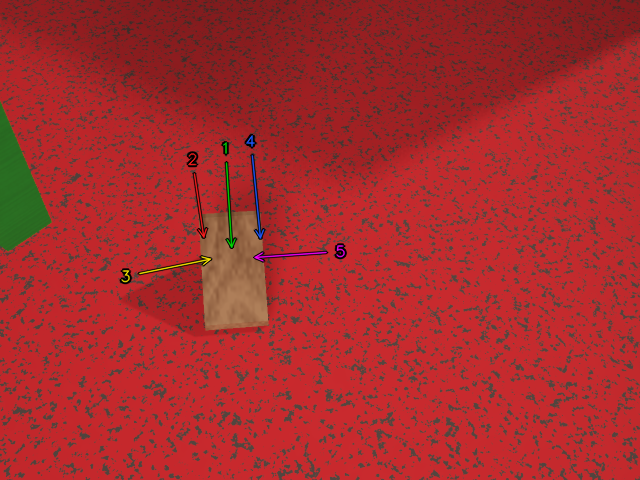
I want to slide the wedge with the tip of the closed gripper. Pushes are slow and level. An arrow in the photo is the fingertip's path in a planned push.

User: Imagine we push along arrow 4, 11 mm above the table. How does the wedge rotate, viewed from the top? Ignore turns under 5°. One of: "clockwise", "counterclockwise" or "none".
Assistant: clockwise
